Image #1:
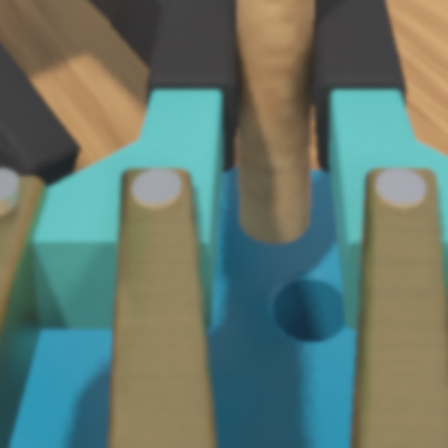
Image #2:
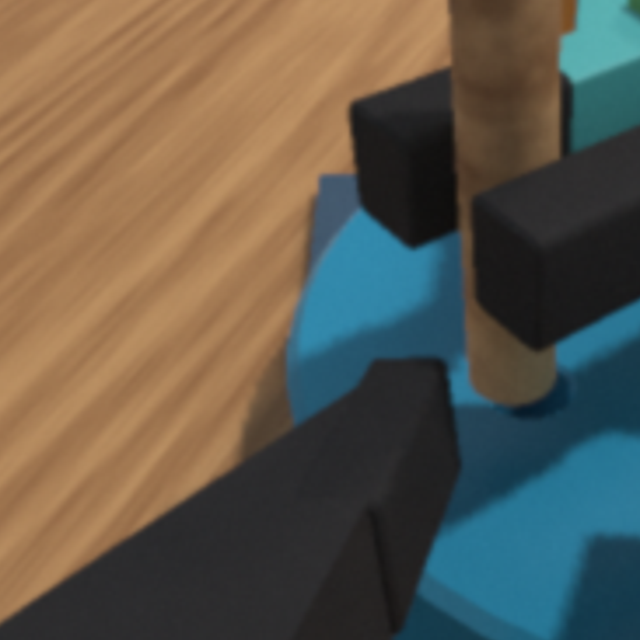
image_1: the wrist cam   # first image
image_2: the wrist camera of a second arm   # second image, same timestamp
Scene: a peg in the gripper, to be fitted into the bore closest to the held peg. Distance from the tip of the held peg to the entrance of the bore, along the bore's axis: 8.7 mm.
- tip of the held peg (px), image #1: (274,216)
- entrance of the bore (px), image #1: (310,305)
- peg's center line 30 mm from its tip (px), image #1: (275,19)
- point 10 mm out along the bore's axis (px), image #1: (311,243)
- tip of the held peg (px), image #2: (512,374)
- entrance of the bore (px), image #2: (529,386)
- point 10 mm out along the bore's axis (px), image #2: (529,322)
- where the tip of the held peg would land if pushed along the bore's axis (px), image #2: (513,430)
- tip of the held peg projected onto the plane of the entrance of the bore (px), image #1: (274,268)

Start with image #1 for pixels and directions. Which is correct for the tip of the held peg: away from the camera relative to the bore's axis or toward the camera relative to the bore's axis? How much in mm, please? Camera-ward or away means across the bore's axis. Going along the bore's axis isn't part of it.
away, 5.9 mm

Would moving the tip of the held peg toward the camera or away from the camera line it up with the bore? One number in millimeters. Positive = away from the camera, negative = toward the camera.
-5.9

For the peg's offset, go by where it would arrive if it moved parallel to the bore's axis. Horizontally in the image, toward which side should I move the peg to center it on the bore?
The right.

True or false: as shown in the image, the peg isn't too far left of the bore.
False

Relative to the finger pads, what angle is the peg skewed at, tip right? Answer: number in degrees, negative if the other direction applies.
0
